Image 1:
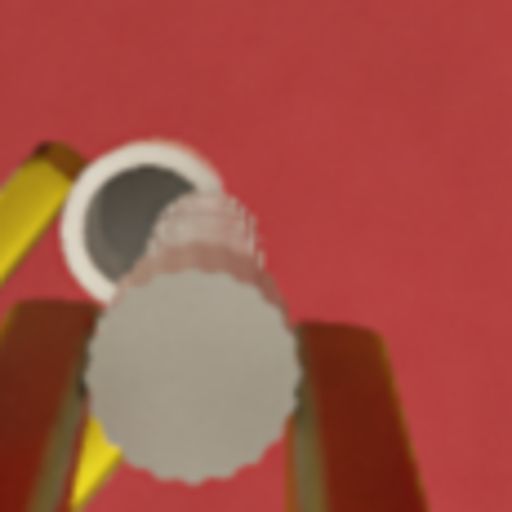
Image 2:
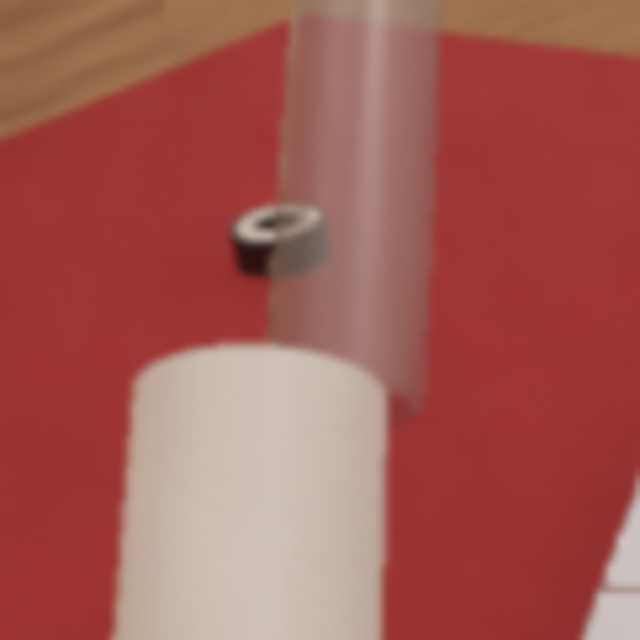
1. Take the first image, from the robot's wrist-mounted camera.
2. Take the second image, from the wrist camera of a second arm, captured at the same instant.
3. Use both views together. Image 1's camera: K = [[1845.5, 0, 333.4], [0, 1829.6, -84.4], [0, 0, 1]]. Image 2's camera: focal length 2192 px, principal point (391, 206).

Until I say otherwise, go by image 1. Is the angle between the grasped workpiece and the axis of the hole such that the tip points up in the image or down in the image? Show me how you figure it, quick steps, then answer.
Tip at (205, 244)
50 mm back along its center line: (196, 339)
If it were straight, that would be at (204, 300)
The difference has a component of 39.4 px down in the image
At about 15.52 px/mm, that's 39.4 / 15.52 = 2.5 mm
Its tail end leans asin(2.5 / 50) = 3° that way, so its tip points up in the image
Answer: up
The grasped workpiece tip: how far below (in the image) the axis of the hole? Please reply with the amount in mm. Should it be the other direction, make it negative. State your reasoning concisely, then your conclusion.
Tip at (205, 244), hole at (146, 228)
Gap along the axis ≈ 0.3 mm
Pushed straight in, it lands at (205, 244)
Its miss has a component of 15.8 px down in the image
Scale that way ≈ 10.91 px/mm
Offset = 15.8 / 10.91 = 1.4 mm
Answer: 1.4
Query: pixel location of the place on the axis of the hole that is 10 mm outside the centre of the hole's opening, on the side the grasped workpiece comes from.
(142, 236)
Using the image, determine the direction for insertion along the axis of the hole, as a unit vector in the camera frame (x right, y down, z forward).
[-0.07, 0.10, 0.99]
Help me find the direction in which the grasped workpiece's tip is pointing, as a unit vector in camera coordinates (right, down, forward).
[-0.06, 0.05, 1.00]
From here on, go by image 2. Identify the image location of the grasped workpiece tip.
(343, 408)
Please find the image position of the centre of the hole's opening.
(260, 396)
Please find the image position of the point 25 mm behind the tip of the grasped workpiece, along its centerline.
(364, 54)
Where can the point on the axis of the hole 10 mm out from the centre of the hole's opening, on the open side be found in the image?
(268, 248)
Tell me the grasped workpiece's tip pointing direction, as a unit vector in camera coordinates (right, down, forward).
[-0.05, 0.91, -0.41]
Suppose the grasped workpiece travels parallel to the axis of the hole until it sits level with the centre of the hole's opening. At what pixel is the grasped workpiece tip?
(343, 414)
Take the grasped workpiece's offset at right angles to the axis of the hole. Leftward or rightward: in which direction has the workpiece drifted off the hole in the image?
Rightward
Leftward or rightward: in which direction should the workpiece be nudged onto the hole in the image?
Leftward
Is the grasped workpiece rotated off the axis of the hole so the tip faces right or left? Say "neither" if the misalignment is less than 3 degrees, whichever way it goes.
neither
